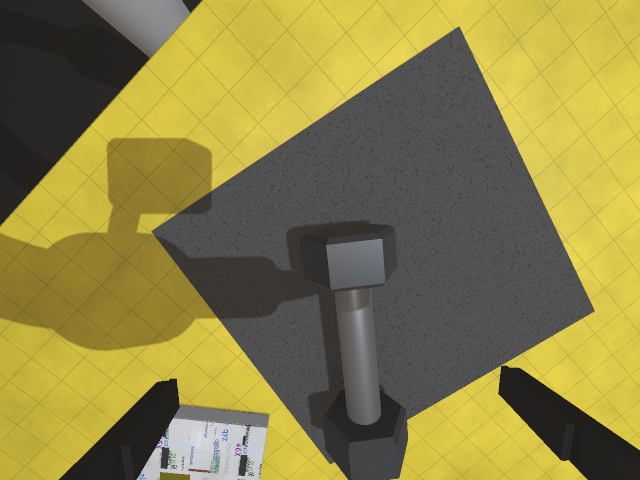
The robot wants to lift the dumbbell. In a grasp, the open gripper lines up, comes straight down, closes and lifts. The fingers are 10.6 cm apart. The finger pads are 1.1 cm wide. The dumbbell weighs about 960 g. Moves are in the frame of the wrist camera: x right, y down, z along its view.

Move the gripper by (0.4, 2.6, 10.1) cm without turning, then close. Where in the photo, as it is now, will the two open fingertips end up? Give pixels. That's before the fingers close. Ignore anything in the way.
(259, 349) and (412, 344)

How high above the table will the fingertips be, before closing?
2.3 cm

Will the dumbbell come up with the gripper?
Yes.
